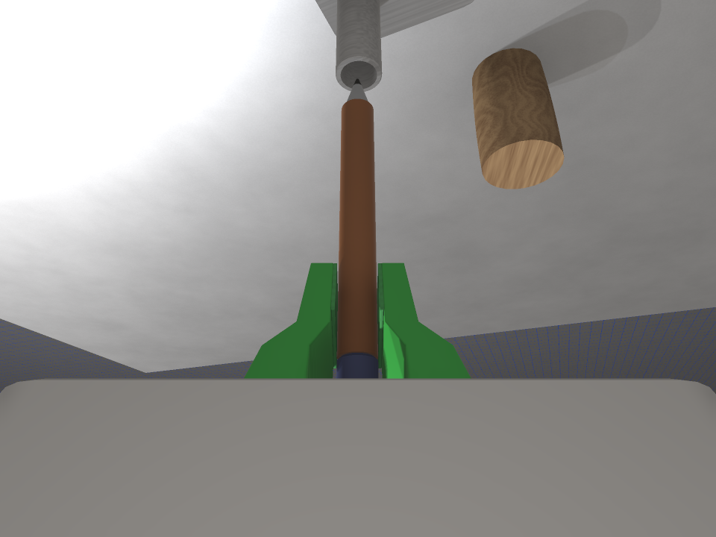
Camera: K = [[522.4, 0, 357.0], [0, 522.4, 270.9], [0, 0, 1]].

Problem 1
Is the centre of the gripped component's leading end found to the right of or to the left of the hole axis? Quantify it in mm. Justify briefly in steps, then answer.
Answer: Leading end at (357, 79), hole at (358, 75)
Gap along the axis ≈ 1.3 mm
Pushed straight in, it lands at (357, 77)
Its miss has a component of 1.4 px to the left
Scale that way ≈ 2.61 px/mm
Offset = 1.4 / 2.61 = 0.5 mm
Answer: 0.5 mm left

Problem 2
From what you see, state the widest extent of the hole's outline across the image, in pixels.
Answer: 37

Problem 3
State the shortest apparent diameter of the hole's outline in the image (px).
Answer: 28

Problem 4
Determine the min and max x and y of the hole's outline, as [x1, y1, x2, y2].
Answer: [340, 60, 377, 89]

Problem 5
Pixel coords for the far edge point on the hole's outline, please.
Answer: (358, 89)

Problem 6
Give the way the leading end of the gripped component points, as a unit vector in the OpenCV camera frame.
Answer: [0.00, -0.89, 0.45]

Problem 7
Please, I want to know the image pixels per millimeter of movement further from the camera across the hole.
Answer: 2.0
